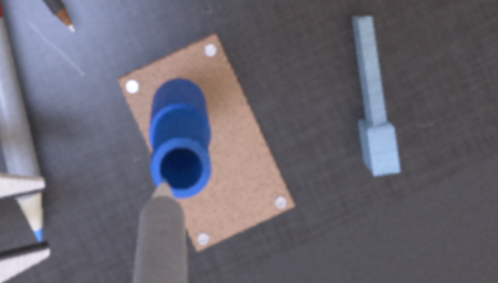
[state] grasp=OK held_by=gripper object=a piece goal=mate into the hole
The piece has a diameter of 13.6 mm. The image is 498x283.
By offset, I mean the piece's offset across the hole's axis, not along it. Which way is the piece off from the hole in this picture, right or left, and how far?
Left, 6.1 mm
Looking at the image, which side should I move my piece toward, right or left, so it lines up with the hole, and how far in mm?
Right, 6.1 mm
